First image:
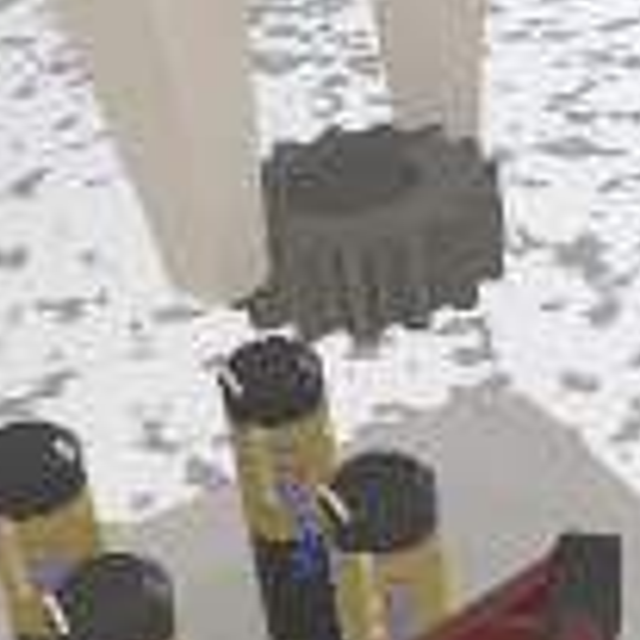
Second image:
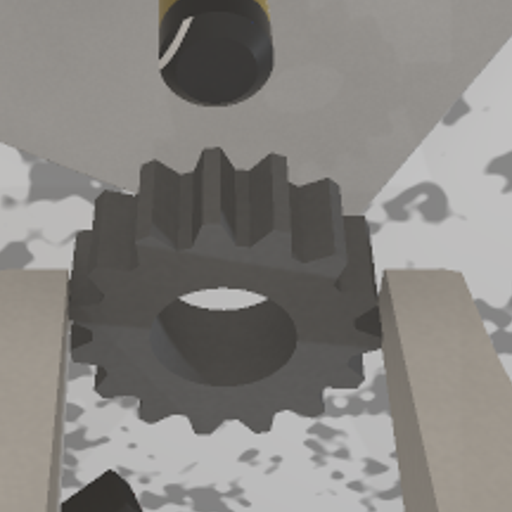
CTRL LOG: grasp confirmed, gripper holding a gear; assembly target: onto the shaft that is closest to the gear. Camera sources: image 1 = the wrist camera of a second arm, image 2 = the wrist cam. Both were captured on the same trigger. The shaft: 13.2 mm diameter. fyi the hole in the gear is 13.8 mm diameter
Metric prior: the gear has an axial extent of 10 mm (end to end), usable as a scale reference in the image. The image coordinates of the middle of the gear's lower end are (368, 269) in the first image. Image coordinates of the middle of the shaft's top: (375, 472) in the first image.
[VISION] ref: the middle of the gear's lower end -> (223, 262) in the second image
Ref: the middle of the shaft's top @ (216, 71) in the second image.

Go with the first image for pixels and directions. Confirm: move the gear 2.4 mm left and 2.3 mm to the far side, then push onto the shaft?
Yes. It's already straight, so go ahead.
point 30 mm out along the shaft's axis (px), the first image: (341, 239)
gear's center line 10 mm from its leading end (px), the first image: (354, 185)
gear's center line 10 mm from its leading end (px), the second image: (223, 338)
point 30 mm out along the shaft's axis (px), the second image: (226, 258)
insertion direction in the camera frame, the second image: [0.00, -0.71, 0.71]
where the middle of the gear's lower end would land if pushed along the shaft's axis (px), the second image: (214, 94)
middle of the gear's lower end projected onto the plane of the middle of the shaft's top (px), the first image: (398, 480)
